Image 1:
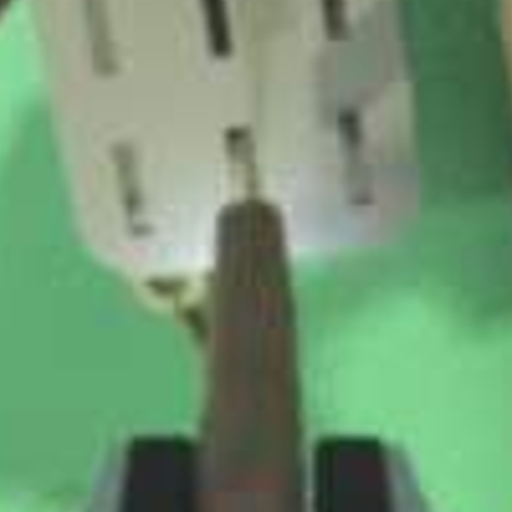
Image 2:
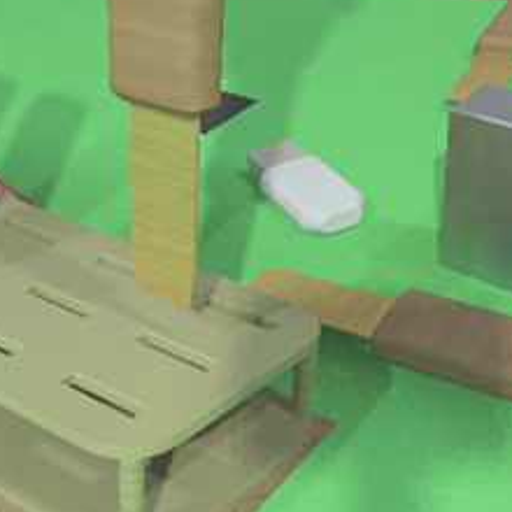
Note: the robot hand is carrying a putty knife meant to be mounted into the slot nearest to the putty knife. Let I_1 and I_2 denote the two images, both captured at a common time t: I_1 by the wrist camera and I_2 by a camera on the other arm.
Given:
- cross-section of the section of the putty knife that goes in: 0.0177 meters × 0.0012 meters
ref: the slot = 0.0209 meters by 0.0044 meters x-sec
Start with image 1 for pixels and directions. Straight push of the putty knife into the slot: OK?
No. Shift the putty knife 2.5 mm to the left and 7.0 mm away from the viewer. Then push it straight in.
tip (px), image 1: [256, 160]
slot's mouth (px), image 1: [243, 174]
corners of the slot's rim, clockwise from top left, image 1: [224, 128], [246, 125], [262, 218], [240, 221]
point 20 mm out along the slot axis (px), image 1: [242, 216]
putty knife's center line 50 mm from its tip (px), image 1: [256, 283]
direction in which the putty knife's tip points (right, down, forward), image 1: [0.00, -0.25, 0.97]
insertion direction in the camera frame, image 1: [0.00, -0.25, 0.97]
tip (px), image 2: [163, 298]
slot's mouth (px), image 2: [175, 350]
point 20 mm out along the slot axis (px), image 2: [176, 267]
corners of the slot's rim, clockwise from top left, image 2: [133, 338], [146, 331], [219, 362], [206, 370]
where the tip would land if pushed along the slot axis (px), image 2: [163, 334]
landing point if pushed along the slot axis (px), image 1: [256, 142]
